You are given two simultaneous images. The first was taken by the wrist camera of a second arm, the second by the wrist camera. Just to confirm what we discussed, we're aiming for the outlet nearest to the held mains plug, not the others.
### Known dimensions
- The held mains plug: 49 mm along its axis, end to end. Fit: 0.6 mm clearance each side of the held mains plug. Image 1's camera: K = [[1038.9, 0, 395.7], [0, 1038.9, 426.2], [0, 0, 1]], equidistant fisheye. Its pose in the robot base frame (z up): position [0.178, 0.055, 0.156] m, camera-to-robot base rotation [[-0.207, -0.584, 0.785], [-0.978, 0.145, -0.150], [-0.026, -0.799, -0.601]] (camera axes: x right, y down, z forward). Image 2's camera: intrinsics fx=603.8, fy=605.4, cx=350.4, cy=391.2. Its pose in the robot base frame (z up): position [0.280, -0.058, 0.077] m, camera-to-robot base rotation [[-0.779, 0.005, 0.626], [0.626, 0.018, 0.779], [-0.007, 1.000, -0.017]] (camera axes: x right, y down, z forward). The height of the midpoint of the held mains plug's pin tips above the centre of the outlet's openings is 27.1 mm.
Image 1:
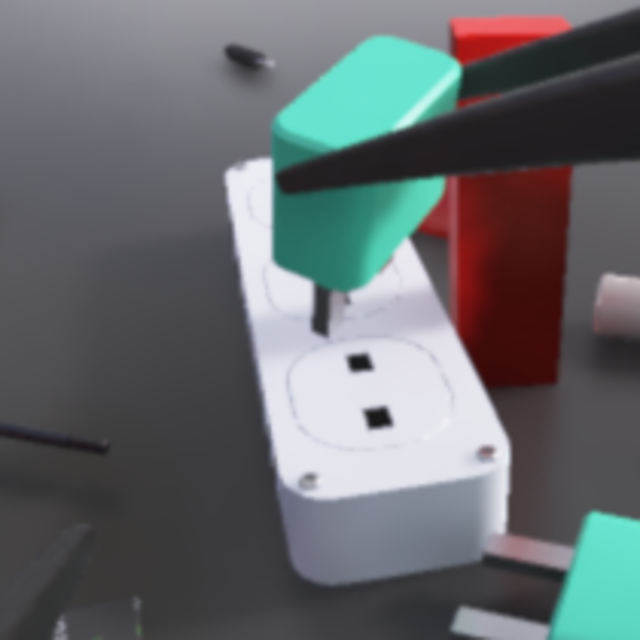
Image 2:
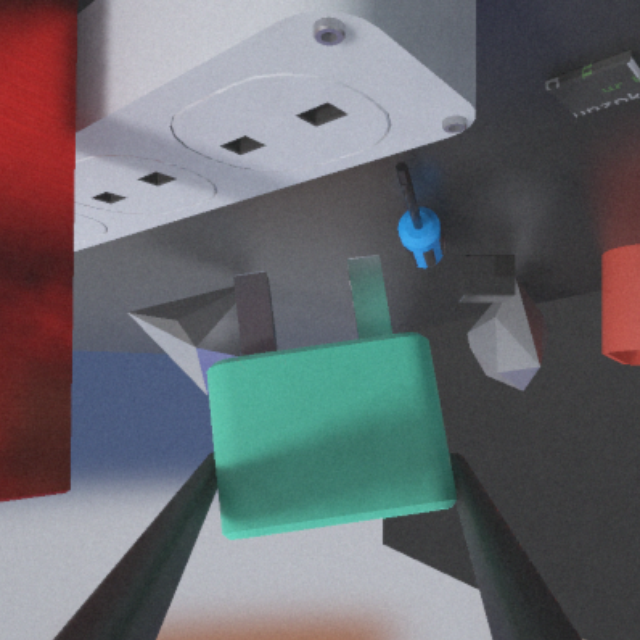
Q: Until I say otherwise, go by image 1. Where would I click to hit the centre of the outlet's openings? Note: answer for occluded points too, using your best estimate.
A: [368, 389]
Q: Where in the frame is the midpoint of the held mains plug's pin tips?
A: [354, 295]
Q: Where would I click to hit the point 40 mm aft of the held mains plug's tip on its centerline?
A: [367, 132]
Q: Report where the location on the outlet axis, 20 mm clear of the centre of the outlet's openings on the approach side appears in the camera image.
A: [364, 311]
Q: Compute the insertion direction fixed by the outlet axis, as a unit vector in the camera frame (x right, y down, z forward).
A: [0.03, 0.80, 0.60]
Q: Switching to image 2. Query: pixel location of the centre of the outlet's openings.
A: [280, 131]
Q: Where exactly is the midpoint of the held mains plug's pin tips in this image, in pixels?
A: [307, 267]
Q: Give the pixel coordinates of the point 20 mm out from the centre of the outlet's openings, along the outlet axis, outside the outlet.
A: [279, 232]
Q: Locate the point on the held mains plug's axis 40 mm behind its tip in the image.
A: [335, 472]
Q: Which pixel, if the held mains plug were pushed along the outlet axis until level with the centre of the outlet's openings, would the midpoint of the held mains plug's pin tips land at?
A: [308, 129]
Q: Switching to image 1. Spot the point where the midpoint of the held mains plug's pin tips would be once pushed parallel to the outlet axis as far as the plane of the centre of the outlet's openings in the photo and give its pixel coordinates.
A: [360, 403]
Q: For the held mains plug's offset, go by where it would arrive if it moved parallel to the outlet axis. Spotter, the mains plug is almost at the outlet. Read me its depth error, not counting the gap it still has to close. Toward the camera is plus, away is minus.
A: +5.4 mm
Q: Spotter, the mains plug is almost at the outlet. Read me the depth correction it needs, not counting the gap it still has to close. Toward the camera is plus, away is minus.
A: -5.4 mm
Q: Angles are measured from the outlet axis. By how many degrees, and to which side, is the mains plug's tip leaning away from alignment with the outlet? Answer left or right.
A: 6 degrees, left
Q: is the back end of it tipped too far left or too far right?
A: right
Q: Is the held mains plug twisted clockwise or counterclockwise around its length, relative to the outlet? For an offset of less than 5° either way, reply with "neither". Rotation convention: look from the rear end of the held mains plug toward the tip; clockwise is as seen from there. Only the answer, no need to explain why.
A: clockwise
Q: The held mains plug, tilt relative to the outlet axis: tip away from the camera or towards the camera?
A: away
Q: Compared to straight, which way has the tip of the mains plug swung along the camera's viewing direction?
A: Away from the camera
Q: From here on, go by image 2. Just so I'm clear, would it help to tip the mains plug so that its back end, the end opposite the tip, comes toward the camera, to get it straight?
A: No
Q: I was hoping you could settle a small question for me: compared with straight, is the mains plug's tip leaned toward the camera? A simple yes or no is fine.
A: No
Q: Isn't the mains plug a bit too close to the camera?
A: Yes
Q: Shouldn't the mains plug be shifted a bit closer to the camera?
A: No
